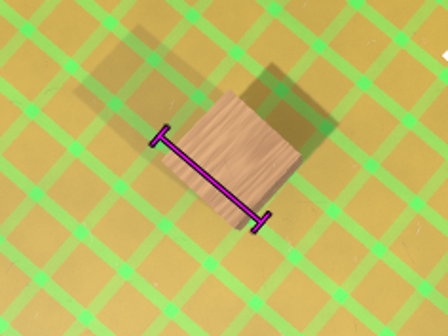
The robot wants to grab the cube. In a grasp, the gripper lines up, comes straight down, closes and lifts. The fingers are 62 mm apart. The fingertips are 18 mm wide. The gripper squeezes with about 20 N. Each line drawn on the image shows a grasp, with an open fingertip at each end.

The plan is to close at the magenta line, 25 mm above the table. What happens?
It's held firmly, and lifts cleanly.
